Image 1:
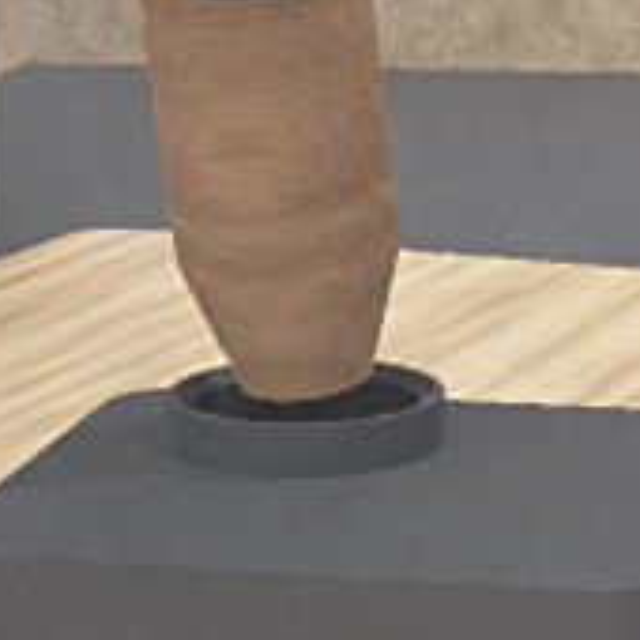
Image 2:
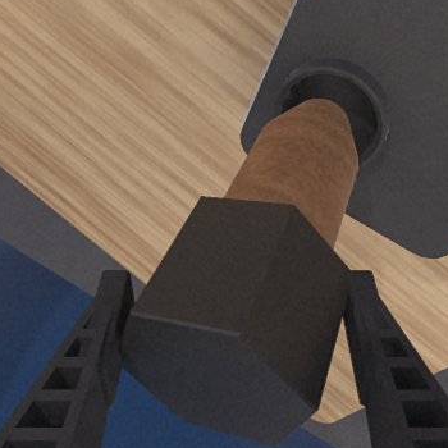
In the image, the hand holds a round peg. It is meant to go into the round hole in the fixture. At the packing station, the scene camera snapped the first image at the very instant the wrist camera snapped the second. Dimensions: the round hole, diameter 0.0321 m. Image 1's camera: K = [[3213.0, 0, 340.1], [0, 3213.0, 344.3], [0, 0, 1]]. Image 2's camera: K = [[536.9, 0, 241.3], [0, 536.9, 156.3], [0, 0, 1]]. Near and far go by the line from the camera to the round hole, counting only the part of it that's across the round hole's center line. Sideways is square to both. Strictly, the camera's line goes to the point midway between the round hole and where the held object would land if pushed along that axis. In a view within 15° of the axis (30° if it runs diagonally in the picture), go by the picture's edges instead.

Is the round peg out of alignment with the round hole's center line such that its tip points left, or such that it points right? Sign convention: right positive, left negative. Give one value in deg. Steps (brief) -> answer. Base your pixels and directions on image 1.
Tip at (306, 378)
50 mm back along its center line: (259, 24)
If it were straight, that would be at (299, 17)
The difference has a component of 40.5 px left
At about 7.48 px/mm, that's 40.5 / 7.48 = 5.4 mm
Its rear end leans asin(5.4 / 50) = 6° that way, so its tip points right
Answer: 6
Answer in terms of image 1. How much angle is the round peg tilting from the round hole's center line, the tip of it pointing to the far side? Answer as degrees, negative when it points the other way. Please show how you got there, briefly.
If it were straight, the round peg would be seen about 76° from end-on
It's seen about 72° from end-on
Its rear end leans 76 - 72 = 4° to the near side, so its tip points to the far side
Answer: 4
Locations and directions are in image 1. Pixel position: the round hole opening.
(305, 390)
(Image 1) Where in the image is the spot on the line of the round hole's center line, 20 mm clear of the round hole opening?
(302, 247)
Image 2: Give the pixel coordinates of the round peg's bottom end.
(321, 122)
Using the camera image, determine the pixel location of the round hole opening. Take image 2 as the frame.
(326, 122)
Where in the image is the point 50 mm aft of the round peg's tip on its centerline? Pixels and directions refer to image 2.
(274, 230)
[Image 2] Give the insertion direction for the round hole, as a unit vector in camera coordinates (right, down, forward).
[0.40, -0.49, 0.77]
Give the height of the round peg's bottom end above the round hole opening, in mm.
1.3 mm
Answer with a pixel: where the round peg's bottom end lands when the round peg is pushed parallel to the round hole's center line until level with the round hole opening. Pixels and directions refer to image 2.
(322, 120)
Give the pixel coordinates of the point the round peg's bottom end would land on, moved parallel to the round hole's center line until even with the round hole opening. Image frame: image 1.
(307, 387)
